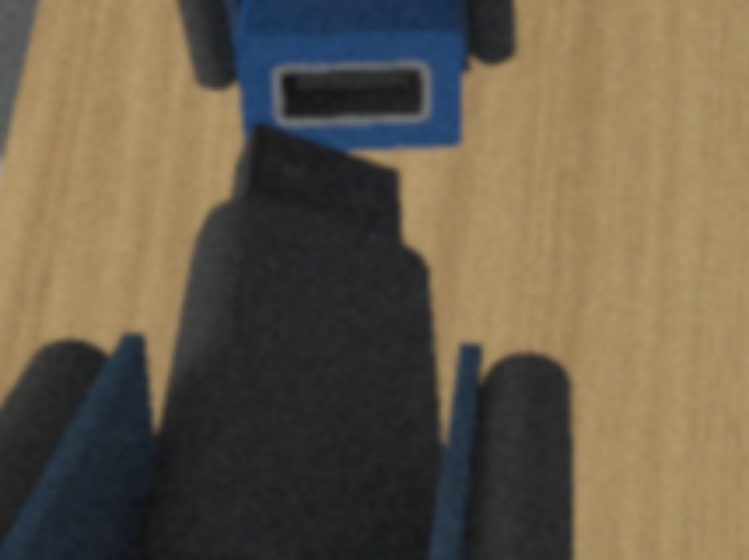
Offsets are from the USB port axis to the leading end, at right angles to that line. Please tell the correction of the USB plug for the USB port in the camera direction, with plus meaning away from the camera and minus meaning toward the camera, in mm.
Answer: +1 mm

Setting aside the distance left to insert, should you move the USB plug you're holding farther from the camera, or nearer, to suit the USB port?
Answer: Farther

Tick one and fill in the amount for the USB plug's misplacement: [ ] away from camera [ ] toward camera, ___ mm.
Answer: Toward camera, 1 mm

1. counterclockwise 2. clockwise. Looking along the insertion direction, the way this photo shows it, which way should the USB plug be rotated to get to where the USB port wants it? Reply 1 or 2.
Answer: 1

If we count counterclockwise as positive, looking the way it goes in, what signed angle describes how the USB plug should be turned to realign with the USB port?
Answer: 25°

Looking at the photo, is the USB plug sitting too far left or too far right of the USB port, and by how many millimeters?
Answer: Too far left, 3 mm

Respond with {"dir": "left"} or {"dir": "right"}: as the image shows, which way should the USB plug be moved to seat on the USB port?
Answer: {"dir": "right"}

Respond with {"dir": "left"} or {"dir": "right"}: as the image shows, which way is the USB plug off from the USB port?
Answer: {"dir": "left"}
